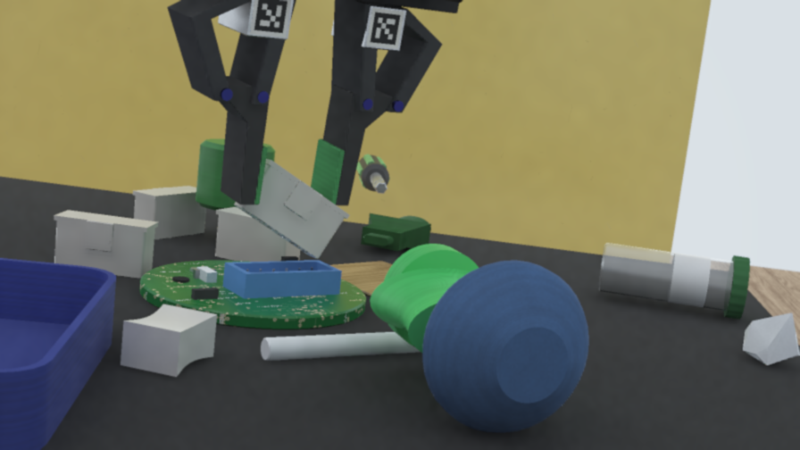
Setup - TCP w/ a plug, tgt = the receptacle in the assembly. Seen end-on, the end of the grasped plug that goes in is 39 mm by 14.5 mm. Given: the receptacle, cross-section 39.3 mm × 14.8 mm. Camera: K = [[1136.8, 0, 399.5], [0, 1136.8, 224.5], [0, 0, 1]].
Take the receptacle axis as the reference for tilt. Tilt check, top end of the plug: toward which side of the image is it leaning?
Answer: Right
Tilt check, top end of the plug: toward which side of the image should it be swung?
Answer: Left
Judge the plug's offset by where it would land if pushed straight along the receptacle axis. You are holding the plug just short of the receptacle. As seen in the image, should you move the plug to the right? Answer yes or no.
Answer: Yes
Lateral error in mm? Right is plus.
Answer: -5 mm
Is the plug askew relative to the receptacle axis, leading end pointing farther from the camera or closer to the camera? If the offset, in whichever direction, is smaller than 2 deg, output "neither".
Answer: closer
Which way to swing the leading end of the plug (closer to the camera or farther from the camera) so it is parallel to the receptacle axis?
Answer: farther
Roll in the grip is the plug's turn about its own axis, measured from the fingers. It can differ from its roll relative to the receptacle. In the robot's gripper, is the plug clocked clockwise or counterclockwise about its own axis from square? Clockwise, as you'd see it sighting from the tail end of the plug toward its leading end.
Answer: clockwise
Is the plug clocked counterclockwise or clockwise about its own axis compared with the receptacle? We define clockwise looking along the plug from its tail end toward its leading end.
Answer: clockwise
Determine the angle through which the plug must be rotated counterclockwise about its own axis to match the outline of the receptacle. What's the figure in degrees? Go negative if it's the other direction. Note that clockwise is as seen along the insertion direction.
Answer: +14
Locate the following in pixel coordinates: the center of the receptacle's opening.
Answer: (284, 266)
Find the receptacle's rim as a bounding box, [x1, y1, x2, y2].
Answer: [232, 261, 334, 272]
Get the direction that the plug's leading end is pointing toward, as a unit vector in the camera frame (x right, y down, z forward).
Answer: [-0.54, 0.84, -0.13]
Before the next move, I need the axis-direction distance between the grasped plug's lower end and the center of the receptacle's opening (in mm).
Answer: 14
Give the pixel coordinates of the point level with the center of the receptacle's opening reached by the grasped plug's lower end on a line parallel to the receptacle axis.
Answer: (272, 264)
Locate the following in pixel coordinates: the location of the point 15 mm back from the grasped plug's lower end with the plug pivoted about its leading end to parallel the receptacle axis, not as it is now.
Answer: (279, 196)
